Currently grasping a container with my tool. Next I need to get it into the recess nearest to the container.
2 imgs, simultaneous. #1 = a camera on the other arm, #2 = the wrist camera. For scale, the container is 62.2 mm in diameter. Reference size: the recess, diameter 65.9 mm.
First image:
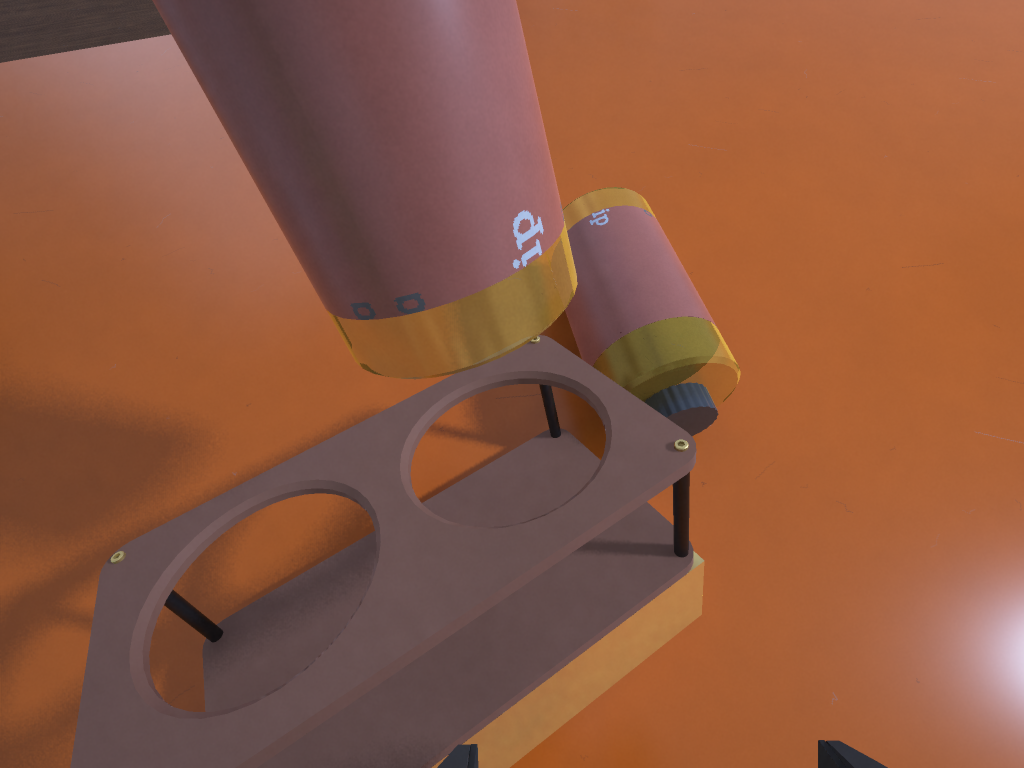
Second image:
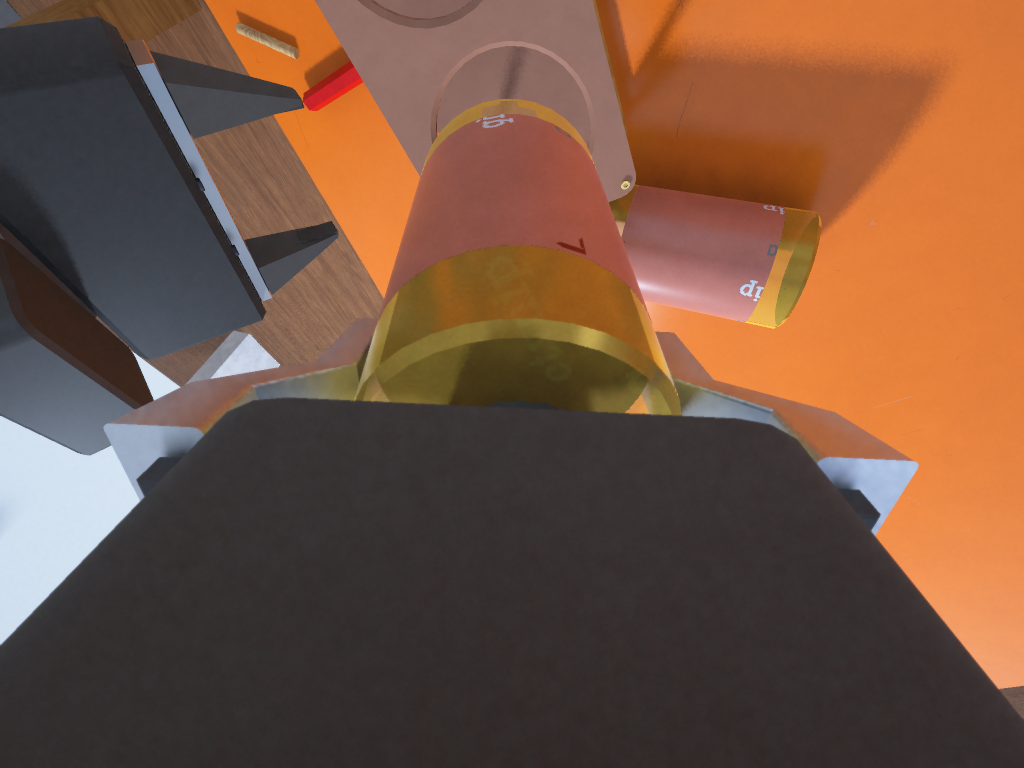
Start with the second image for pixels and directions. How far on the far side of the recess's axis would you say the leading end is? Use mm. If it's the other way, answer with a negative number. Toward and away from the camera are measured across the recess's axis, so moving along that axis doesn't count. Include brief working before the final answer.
The second image: leading end at (509, 194), recess at (512, 139)
The first image: leading end at (464, 312), recess at (503, 437)
Let g be the gap along the axis, d the offset away from the second image's camera, and s the offset to the right in the second image
s ≈ 0.5 mm
In the second image it looks 17.6 mm out along the axis: 0.37 g + 0.93 d = 17.6
In the first image it looks 35.0 mm out along the axis: 0.73 g - 0.14 d + 0.67 s = 35.0
Solving: g = 47.5 mm, d = 0.0 mm
Answer: 0.0
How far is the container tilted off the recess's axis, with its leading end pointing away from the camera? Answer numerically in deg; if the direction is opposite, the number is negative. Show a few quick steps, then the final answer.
Leading end at (509, 194)
50 mm back along its center line: (511, 270)
If it were straight, that would be at (502, 279)
The difference has a component of 9.5 px closer to the camera
At about 2.87 px/mm, that's 9.5 / 2.87 = 3.3 mm
Its tail end leans asin(3.3 / 50) = 4° that way, so its leading end points farther from the camera
Answer: 4
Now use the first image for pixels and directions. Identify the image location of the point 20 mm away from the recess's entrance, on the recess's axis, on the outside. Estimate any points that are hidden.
(488, 390)
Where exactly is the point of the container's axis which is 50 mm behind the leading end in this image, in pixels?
(386, 108)
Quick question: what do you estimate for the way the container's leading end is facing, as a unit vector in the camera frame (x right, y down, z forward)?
[0.28, 0.77, 0.57]
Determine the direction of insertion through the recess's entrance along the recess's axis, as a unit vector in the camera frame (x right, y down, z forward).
[0.21, 0.76, 0.62]
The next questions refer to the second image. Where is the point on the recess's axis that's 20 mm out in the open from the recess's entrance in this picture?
(510, 160)
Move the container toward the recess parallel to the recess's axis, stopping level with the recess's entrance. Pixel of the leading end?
(513, 140)
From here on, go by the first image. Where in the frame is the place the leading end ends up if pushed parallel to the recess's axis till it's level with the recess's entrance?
(503, 436)
